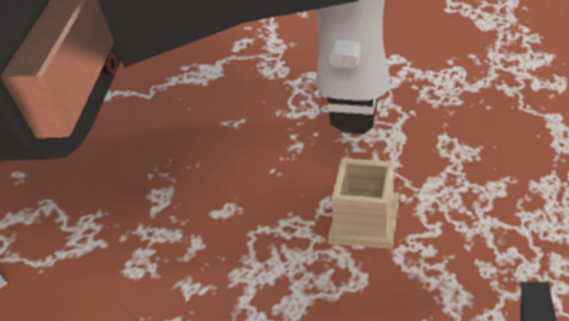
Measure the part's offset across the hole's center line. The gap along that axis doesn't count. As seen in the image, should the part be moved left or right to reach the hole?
Right

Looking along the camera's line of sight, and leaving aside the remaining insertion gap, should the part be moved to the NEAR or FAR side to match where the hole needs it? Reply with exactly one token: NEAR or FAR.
NEAR
